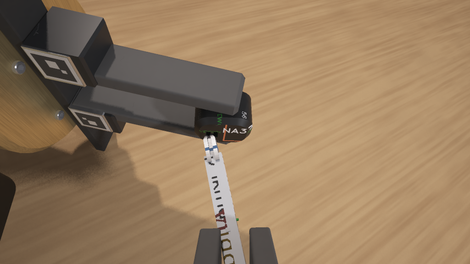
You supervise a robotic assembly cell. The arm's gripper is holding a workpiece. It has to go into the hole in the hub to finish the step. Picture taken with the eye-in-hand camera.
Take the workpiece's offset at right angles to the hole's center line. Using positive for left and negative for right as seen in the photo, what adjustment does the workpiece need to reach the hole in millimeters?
-1.1 mm

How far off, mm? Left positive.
1.1 mm

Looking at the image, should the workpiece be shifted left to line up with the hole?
No

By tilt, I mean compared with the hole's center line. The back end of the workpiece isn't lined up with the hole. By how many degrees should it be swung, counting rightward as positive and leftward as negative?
-12°

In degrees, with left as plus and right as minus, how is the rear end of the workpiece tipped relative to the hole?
-12°

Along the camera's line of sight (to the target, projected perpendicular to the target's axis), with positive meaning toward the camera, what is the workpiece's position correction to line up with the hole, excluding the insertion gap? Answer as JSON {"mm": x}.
{"mm": -4.9}
